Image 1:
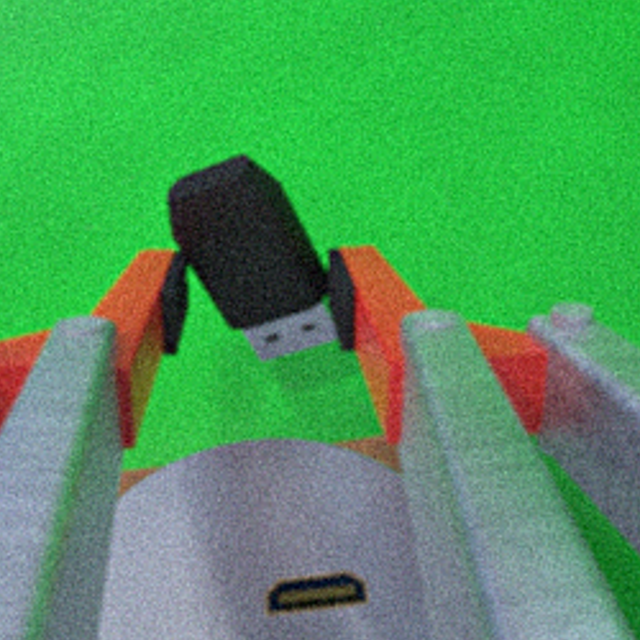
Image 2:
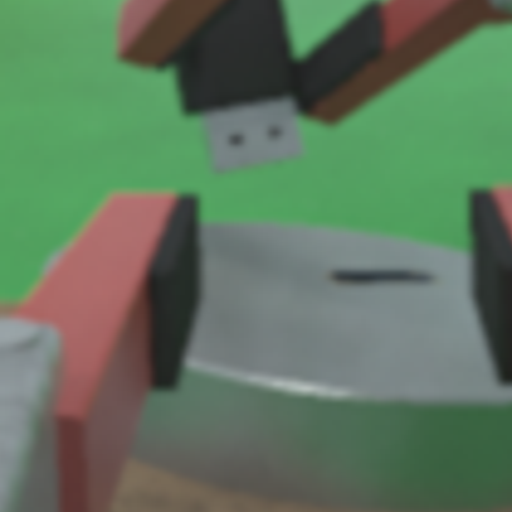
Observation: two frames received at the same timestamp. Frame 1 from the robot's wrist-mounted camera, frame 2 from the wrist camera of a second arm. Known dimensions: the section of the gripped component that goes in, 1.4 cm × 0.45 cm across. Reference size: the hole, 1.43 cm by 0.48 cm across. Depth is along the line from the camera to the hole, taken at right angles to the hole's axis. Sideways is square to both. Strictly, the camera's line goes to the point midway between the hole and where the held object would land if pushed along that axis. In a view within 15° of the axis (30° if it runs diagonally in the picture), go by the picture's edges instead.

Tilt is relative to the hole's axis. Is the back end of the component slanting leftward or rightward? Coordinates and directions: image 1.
It slants leftward.
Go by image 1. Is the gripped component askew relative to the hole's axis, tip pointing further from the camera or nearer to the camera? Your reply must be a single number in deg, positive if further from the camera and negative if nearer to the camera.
-21
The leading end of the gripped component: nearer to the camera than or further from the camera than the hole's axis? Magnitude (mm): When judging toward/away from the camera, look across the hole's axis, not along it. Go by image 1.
38 mm further
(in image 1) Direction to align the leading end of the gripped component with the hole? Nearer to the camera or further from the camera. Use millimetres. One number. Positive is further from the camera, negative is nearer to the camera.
-38
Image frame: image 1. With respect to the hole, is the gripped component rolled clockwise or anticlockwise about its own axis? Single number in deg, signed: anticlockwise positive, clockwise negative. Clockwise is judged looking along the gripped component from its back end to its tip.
-2
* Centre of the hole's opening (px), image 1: (315, 592)
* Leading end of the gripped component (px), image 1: (301, 342)
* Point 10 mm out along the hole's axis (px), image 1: (302, 576)
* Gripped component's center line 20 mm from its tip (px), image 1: (248, 249)
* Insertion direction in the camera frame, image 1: [0.24, 0.66, 0.71]
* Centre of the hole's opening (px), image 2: (380, 276)
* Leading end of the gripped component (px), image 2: (255, 166)
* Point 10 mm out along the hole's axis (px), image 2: (391, 197)
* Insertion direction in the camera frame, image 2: [-0.13, 0.99, 0.12]
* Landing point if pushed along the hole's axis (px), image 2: (251, 197)
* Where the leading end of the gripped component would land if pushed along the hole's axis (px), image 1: (307, 356)
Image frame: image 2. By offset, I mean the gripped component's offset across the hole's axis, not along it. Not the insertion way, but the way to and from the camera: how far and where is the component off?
36 mm too far from the camera
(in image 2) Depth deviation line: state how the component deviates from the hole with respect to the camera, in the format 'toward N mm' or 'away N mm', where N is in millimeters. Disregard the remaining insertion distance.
away 36 mm
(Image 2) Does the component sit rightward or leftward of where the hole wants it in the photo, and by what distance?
Leftward, 18 mm
